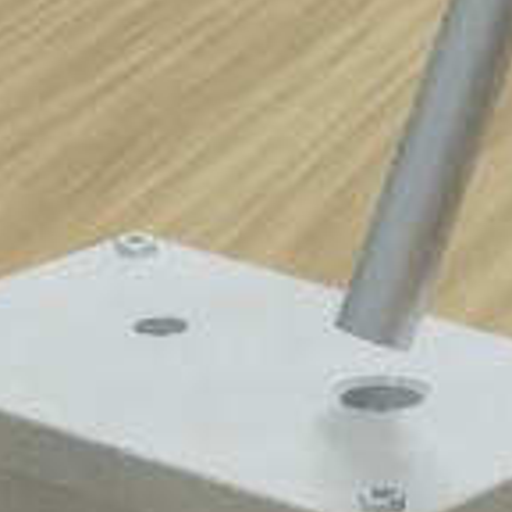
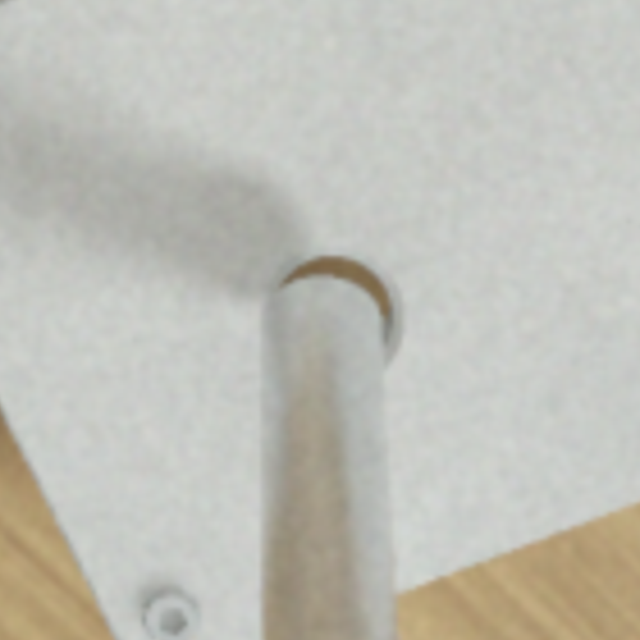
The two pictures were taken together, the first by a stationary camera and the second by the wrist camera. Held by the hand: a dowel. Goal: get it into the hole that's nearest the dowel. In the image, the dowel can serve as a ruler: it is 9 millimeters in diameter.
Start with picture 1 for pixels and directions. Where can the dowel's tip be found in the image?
(372, 337)
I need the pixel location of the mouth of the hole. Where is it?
(381, 392)
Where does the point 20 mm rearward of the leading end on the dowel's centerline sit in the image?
(432, 168)
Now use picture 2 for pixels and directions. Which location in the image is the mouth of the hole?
(332, 320)
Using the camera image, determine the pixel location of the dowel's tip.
(320, 326)
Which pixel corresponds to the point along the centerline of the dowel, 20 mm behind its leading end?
(326, 516)
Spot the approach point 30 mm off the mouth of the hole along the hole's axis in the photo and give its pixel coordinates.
(331, 448)
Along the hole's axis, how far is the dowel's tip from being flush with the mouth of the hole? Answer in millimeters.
7.1 mm
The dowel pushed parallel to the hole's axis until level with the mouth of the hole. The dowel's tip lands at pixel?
(321, 300)
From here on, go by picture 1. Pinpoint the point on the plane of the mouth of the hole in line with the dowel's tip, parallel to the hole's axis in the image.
(372, 397)
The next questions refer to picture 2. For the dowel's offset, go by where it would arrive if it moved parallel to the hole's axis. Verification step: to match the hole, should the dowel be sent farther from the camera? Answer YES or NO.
YES
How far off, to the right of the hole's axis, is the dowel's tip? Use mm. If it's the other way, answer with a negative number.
-0.9
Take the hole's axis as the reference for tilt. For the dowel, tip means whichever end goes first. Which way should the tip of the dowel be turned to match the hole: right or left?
Right
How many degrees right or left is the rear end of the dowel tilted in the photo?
2° right.
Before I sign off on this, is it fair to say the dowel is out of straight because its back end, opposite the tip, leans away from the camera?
Yes
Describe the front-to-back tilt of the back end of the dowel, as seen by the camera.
Leaning away from the camera
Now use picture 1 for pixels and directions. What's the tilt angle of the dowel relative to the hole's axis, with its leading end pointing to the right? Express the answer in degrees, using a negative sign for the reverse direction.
-20
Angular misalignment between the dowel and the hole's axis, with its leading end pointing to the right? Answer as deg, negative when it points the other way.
-20
